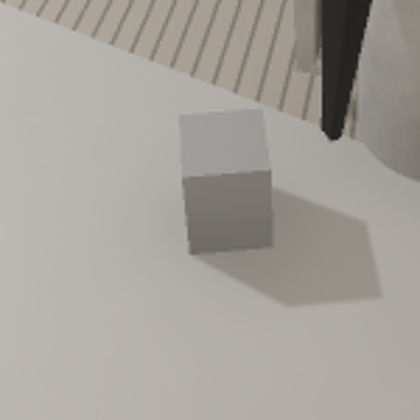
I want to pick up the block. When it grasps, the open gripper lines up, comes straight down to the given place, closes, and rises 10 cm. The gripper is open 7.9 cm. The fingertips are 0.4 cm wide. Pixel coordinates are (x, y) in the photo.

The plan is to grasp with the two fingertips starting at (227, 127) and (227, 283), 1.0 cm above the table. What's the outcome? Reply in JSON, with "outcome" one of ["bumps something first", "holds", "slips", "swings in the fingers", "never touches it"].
{"outcome": "holds"}
